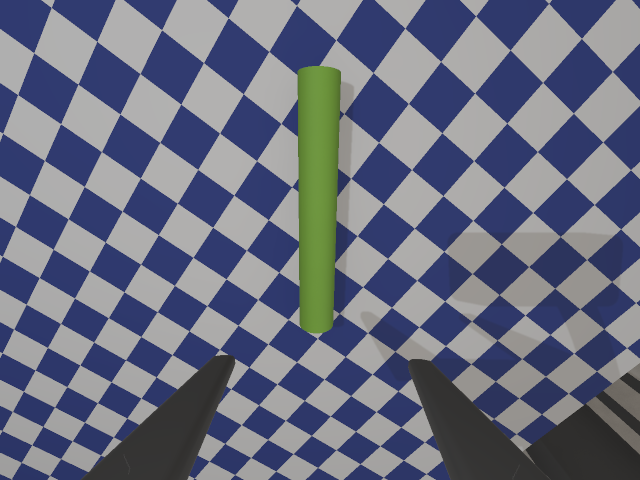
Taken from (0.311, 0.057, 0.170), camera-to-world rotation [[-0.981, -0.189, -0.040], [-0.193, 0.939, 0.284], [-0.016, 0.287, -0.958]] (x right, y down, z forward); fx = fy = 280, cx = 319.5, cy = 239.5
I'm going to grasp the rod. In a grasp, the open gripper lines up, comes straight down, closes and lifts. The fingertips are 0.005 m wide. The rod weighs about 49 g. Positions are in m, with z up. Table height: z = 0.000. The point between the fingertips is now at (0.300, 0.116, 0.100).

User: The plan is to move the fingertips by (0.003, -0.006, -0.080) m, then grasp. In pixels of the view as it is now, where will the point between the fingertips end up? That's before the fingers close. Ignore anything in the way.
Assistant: (320, 254)

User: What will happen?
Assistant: It slips out of the fingers as they lift.
